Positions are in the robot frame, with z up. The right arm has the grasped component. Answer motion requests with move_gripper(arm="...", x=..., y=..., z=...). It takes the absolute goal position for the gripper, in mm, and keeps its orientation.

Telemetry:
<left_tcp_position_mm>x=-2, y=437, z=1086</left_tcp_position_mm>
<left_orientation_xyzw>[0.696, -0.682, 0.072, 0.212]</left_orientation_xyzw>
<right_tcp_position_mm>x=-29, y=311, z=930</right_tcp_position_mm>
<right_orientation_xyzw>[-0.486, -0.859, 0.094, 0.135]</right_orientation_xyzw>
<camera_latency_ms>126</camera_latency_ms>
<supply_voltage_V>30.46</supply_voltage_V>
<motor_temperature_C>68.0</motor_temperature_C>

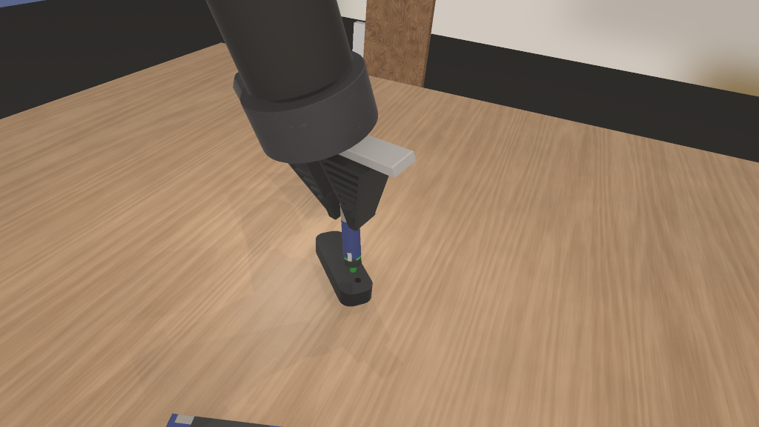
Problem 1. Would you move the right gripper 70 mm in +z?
move_gripper(arm="right", x=-29, y=311, z=1000)
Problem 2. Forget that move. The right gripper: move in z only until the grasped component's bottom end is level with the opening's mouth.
move_gripper(arm="right", x=-29, y=311, z=923)
